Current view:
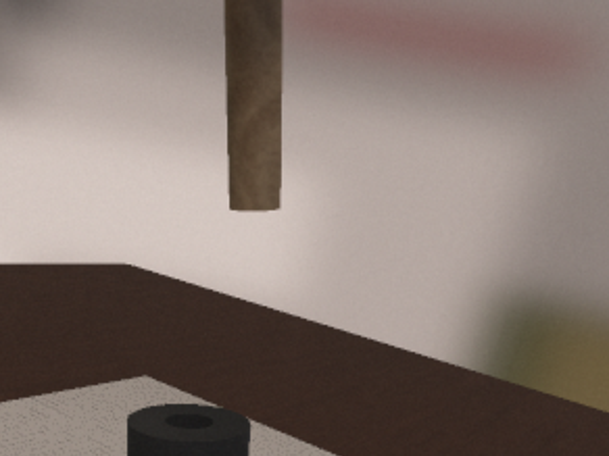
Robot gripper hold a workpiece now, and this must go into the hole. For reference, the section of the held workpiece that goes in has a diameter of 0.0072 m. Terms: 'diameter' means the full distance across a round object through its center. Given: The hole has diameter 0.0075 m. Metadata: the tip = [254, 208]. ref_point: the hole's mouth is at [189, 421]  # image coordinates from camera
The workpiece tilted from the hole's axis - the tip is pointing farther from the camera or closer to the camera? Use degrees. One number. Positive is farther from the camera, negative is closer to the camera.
5.9
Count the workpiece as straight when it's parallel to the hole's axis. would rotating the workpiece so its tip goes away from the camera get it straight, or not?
no
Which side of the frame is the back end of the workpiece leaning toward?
Left
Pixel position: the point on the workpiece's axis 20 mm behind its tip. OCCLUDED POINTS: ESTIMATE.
[253, 31]
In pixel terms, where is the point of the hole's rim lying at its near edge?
[188, 428]
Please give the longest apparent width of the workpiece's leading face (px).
51 px
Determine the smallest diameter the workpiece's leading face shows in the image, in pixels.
6 px
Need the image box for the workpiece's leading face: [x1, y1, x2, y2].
[229, 205, 280, 211]
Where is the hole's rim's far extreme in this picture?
[190, 414]
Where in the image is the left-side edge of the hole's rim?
[165, 419]
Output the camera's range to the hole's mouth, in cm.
9.9 cm
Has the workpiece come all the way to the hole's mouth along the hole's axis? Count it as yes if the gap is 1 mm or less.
no
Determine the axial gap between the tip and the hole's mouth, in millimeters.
30.4 mm
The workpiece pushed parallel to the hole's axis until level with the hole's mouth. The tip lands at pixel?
[241, 418]
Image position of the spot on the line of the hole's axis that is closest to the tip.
[196, 203]
